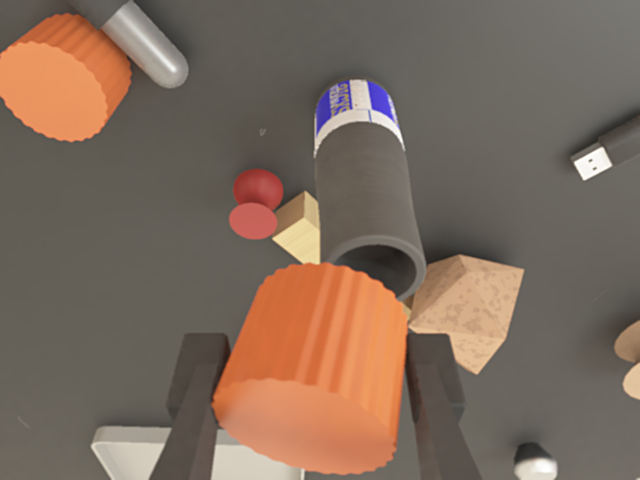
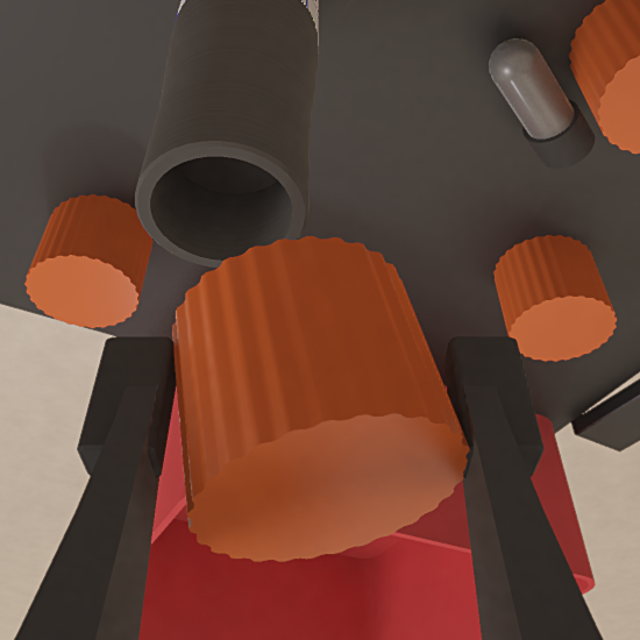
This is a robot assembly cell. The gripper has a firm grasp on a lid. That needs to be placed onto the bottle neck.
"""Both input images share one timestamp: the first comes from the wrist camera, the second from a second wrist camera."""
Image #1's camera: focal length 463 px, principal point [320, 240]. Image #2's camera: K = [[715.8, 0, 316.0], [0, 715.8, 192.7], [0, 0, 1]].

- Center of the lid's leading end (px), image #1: [330, 317]
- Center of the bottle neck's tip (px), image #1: [372, 276]
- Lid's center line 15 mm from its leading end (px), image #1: [315, 374]
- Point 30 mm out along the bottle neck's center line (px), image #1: [384, 377]
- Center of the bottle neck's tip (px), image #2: [221, 211]
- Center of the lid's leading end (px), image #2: [291, 320]
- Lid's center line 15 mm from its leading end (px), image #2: [312, 408]
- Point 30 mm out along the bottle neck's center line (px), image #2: [199, 368]
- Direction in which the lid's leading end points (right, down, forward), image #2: [-0.21, -0.65, 0.73]
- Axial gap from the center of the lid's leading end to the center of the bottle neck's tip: 18 mm
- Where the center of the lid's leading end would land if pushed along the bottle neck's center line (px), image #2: [294, 235]
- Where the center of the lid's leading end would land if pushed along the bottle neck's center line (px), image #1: [328, 261]

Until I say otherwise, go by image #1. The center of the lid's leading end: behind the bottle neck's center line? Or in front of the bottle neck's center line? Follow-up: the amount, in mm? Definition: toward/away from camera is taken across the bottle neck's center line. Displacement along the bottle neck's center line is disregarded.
6 mm in front

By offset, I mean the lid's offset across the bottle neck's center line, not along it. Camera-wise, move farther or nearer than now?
Farther

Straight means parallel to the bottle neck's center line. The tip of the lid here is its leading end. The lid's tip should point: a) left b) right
a

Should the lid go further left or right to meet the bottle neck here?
right

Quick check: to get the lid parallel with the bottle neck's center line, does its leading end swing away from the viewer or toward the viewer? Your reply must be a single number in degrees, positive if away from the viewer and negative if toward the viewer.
-1
